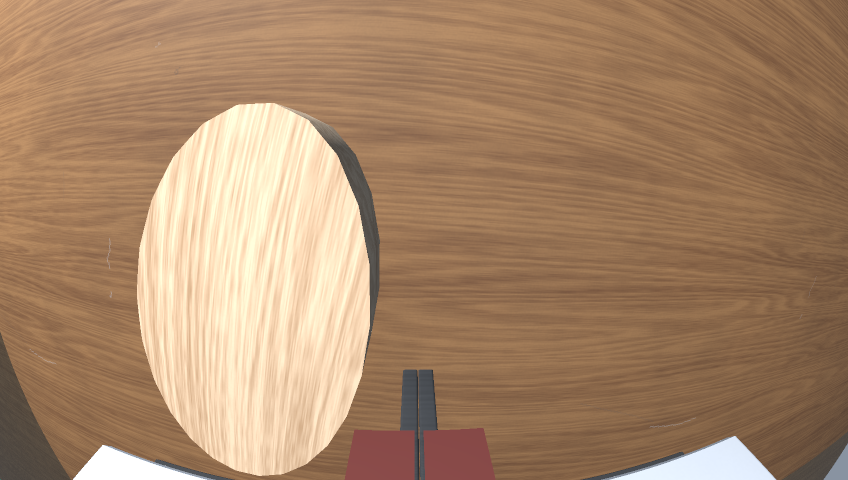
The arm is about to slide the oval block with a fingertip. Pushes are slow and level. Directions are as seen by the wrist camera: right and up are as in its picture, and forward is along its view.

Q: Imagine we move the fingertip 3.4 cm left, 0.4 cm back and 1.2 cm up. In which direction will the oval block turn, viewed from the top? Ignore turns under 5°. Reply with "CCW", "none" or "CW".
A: none

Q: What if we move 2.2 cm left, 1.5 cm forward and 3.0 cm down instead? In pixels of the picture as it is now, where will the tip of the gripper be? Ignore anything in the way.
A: (360, 433)

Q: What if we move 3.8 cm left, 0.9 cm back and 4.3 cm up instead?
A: (289, 247)

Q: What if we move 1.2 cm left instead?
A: (381, 380)

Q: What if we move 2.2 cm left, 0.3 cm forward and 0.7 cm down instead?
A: (352, 395)
